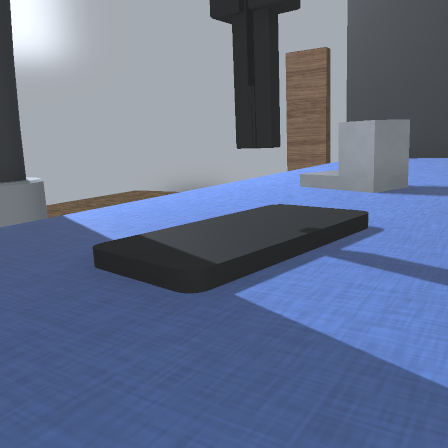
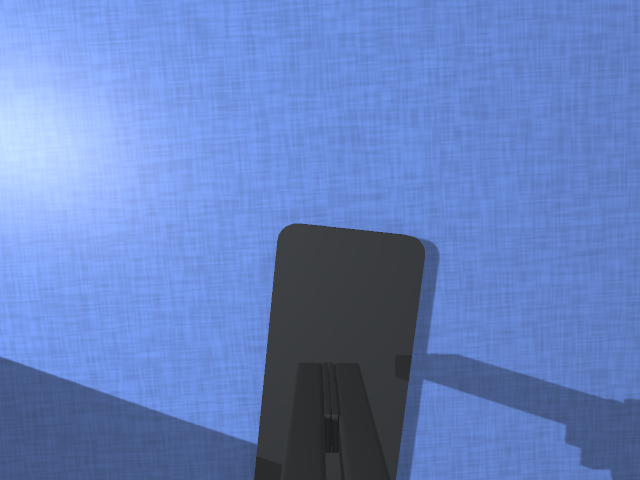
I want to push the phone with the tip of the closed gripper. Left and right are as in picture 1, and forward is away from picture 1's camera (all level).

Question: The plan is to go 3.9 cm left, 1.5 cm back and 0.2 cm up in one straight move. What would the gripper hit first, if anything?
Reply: Nothing
